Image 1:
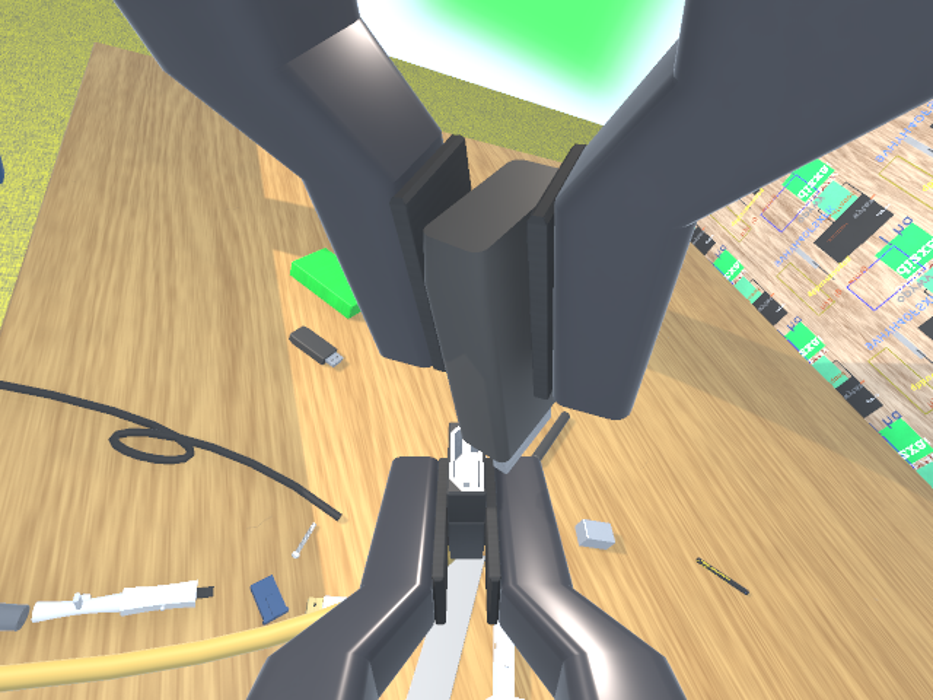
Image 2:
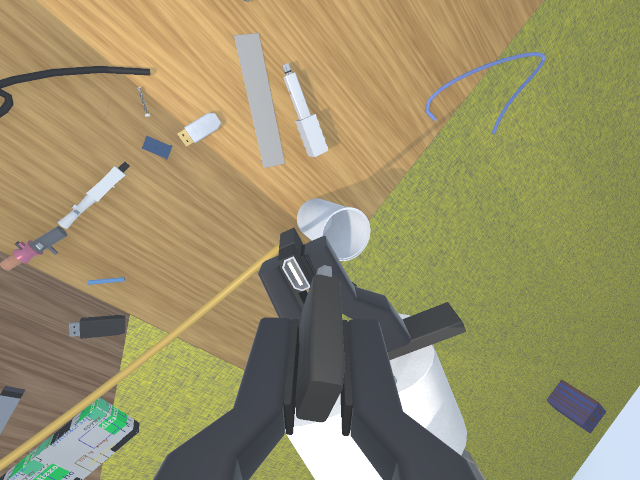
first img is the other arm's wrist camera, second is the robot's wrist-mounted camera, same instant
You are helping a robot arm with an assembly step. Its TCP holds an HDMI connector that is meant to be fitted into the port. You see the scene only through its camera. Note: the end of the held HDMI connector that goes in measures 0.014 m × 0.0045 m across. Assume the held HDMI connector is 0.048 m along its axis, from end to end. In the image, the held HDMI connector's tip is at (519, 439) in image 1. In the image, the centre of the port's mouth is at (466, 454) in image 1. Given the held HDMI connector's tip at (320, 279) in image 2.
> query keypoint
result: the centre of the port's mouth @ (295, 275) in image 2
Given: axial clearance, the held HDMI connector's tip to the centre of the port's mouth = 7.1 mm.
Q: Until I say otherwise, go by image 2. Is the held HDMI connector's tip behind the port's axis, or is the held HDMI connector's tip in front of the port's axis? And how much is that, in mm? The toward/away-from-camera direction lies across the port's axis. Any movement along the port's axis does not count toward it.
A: 1.9 mm in front
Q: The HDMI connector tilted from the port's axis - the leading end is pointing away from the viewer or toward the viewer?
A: Toward
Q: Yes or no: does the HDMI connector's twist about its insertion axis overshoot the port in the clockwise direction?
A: Yes
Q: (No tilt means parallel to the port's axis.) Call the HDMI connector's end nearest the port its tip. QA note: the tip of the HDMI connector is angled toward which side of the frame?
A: Right
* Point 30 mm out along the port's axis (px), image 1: (466, 335)
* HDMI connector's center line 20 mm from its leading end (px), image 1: (513, 366)
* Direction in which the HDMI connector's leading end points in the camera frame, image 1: [0.12, 0.67, 0.73]
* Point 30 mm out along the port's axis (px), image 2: (295, 326)
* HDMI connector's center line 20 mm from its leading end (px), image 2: (319, 320)
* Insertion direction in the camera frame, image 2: [-0.07, -0.44, 0.90]
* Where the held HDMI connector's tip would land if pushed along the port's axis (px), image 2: (319, 269)
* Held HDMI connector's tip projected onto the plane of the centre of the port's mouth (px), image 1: (516, 462)
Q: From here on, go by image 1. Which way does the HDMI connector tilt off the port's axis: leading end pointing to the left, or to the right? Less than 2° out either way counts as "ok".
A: Right
